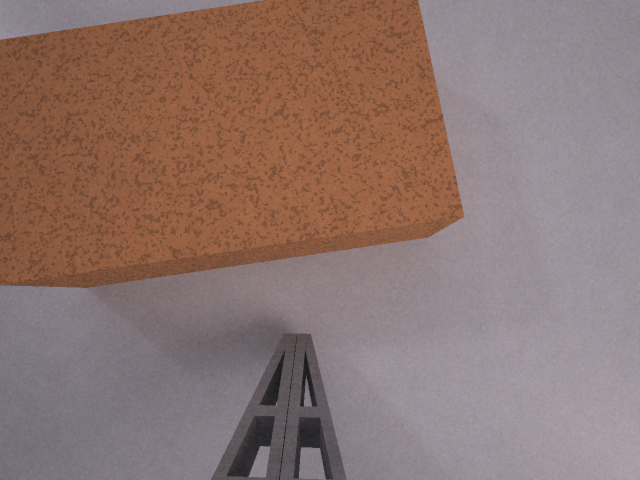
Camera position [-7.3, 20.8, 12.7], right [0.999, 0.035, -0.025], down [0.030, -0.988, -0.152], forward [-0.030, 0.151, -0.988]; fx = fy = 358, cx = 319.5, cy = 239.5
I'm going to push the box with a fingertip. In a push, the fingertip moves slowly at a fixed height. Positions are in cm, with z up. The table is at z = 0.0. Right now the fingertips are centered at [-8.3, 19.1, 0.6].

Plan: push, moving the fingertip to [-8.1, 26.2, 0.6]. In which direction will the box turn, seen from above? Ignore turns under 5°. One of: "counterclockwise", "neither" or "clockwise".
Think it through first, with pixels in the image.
The push goes from [297, 345] to [312, 141].
In the image, it goes mostly up.
The center of mass is at [233, 148]. Projected to the push's height, it's at [242, 161].
The push's line passes right of the center of mass.
Pushing up, right of the center of mass, turns it counterclockwise.
Answer: counterclockwise
